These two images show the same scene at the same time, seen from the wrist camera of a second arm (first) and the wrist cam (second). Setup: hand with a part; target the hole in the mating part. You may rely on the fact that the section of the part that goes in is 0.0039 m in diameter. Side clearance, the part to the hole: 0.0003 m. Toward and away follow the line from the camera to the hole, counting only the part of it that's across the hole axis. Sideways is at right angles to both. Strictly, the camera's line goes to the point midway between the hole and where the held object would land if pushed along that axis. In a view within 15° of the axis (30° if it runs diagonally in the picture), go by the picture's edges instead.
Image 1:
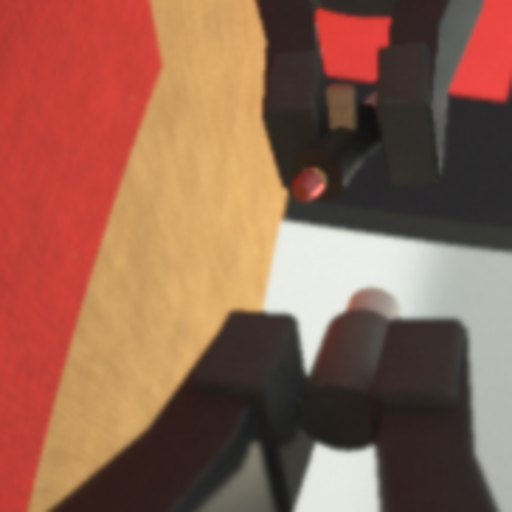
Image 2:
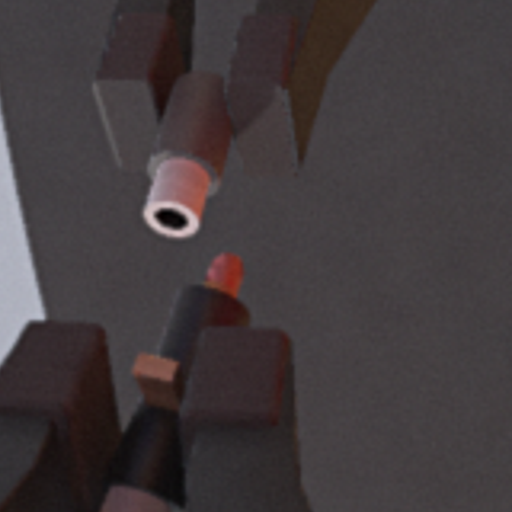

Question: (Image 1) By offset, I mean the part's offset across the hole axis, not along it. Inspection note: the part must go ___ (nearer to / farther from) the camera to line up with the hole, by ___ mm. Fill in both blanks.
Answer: Farther from, 4.3 mm
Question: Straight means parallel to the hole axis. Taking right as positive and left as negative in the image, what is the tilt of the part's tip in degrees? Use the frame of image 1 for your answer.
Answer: -7°
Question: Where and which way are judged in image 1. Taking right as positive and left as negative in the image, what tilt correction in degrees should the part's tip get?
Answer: 7°
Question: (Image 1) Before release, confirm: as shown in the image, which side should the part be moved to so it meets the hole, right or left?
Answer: Right
